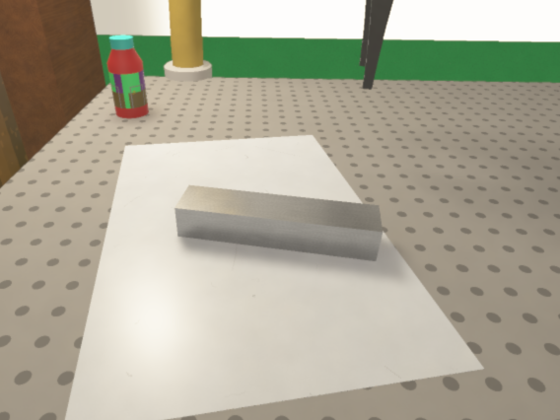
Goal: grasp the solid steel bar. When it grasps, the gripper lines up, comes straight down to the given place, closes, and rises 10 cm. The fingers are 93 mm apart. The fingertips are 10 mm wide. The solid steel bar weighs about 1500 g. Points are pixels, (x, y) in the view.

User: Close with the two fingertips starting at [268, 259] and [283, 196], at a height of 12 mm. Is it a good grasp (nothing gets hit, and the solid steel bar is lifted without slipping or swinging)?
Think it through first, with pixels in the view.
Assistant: Way in: clear.
The fingers overlap it by 18 mm from their tips.
Width at the pads: 38 mm
Once gripped, the pads press on it head-on.
Weight: about 1500 g
Center of mass: [277, 221], 1 mm horizontally from the middle of where it's gripped
The pads can hold that.
Answer: Yes
